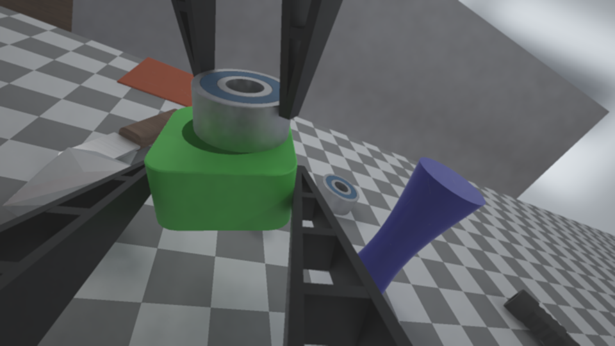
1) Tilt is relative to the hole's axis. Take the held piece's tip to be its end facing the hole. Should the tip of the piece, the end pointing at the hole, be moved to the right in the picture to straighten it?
Yes
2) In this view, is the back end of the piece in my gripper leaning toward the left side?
No
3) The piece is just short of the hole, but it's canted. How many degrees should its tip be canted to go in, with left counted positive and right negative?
-3°
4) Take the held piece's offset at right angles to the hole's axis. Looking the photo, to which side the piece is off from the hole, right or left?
Right
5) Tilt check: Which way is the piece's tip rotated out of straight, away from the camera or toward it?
The tip is rotated 3° away from the camera.
